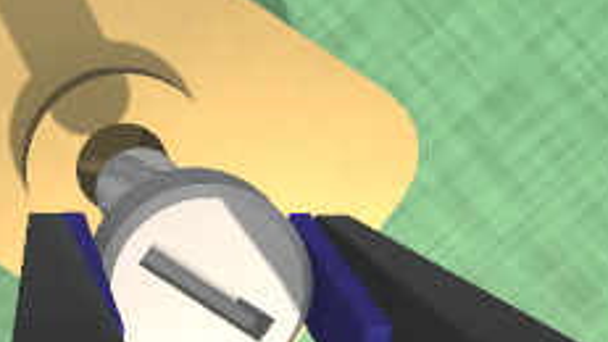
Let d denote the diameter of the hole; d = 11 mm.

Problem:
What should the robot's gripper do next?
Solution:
It's lined up and straight, so guide it straight in.
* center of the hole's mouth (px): [122, 168]
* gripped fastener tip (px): [138, 189]
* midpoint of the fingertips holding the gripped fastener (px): [183, 249]
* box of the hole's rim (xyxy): [76, 123, 169, 213]
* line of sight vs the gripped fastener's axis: 18°
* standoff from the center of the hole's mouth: 11 mm
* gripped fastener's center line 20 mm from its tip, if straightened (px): [174, 245]
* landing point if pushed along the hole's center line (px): [122, 165]
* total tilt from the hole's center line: 0°
